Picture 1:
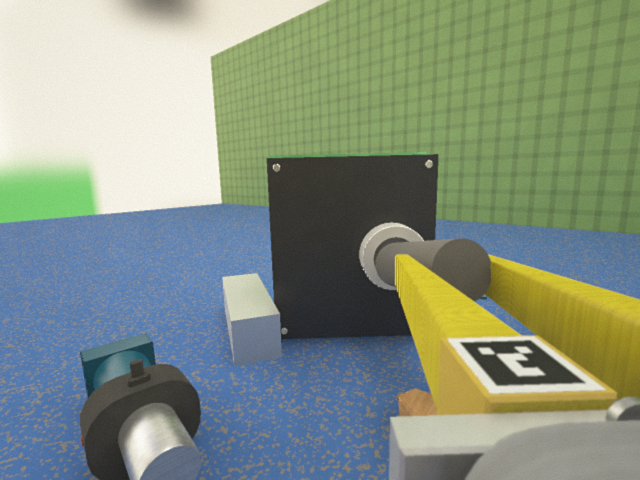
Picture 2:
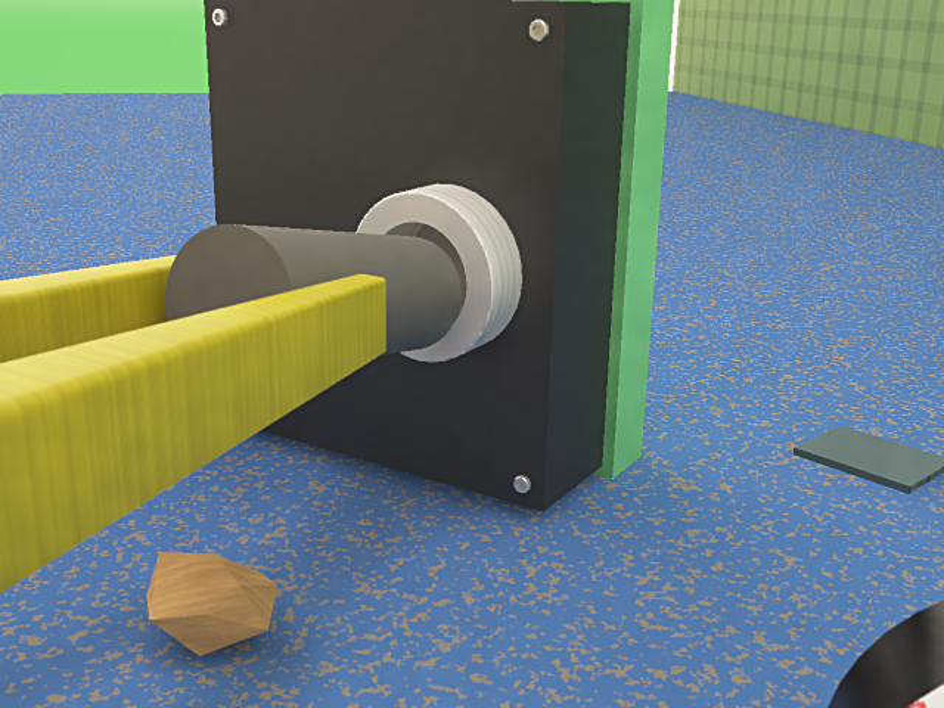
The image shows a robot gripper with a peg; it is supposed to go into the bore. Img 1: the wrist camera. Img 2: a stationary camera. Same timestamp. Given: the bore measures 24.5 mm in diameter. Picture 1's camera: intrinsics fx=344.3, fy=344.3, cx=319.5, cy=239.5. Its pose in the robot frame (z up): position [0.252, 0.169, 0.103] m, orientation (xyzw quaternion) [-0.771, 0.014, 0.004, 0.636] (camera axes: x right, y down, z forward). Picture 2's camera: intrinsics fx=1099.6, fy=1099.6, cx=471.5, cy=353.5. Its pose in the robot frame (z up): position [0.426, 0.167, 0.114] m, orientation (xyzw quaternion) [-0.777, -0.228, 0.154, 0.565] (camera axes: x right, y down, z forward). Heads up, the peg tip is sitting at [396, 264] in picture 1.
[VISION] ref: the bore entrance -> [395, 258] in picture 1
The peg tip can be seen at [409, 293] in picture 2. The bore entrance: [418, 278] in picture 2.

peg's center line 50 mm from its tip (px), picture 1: [441, 269]
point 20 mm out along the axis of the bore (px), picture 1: [404, 268]
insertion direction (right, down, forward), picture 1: [-0.02, -0.19, 0.98]
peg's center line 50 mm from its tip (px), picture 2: [279, 298]
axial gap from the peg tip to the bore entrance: 3.3 mm
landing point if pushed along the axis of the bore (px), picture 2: [417, 290]
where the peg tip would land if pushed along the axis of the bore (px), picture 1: [395, 263]

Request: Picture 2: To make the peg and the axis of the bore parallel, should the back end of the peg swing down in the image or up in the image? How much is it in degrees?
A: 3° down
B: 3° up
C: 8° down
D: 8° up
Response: C

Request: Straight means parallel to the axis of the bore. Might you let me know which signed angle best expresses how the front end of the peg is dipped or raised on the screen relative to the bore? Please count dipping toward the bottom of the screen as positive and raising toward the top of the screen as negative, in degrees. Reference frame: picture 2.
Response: +8°

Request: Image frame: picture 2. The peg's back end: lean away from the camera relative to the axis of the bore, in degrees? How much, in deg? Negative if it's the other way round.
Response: -13

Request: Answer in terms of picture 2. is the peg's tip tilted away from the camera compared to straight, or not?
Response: yes

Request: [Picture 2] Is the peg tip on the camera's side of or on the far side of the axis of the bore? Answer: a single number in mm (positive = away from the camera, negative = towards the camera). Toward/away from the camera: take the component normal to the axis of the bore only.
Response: 1.2

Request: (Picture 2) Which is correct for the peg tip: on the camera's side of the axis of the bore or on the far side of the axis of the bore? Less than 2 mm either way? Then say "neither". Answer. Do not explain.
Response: neither

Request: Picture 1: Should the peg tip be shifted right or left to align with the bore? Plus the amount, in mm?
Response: 0.0 mm

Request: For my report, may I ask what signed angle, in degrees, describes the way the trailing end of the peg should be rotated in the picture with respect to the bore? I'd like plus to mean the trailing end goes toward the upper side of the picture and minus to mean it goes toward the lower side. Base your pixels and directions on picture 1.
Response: -13°

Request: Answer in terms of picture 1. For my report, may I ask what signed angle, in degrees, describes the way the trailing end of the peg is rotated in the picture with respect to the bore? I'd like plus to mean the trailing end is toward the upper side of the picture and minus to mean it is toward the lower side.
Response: +13°
